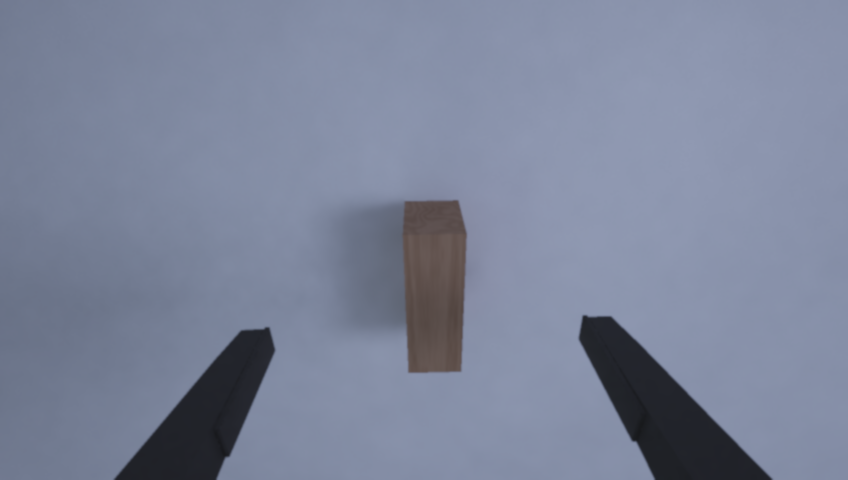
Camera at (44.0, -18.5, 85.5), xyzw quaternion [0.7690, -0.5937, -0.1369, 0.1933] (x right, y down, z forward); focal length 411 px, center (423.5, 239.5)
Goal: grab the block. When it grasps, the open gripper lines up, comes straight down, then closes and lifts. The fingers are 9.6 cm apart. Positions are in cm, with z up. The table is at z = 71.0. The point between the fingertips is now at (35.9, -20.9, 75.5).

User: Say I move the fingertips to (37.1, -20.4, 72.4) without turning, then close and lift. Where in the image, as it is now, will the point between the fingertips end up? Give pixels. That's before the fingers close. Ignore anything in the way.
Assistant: (418, 249)

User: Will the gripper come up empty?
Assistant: No
